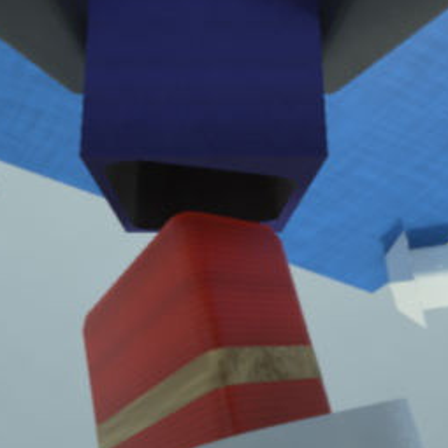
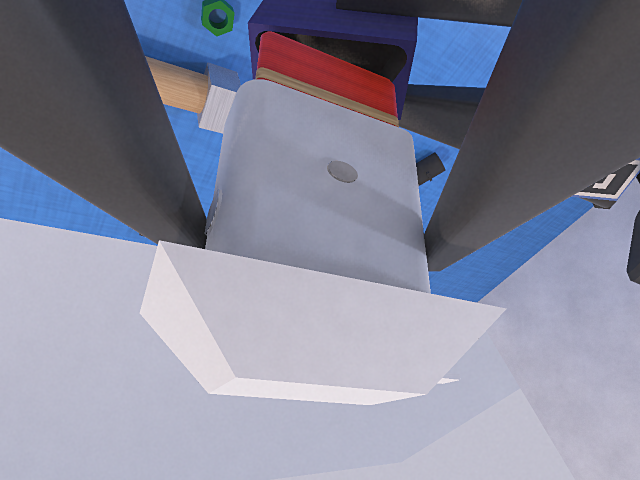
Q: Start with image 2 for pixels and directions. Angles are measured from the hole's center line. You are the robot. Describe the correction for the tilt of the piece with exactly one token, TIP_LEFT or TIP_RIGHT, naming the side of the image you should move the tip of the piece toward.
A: TIP_RIGHT
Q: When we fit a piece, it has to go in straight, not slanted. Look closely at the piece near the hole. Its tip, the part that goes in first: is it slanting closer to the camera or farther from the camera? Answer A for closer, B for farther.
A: A
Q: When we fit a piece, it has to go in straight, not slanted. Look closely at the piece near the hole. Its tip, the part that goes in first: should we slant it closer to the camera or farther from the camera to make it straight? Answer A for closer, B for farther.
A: B
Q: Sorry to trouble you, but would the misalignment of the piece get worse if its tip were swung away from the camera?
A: No
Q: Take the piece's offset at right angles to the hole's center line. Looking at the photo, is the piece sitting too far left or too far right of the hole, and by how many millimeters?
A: Too far left, 1.5 mm
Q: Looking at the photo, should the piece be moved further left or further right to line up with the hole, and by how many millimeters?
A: Further right, 1.5 mm
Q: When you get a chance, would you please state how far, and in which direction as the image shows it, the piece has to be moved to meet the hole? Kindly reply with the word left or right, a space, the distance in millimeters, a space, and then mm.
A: right 1.5 mm
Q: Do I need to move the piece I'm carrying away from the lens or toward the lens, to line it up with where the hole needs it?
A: I need to move it away from the lens.
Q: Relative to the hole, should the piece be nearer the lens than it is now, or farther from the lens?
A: Farther
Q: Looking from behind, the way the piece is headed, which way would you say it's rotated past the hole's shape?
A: Clockwise.
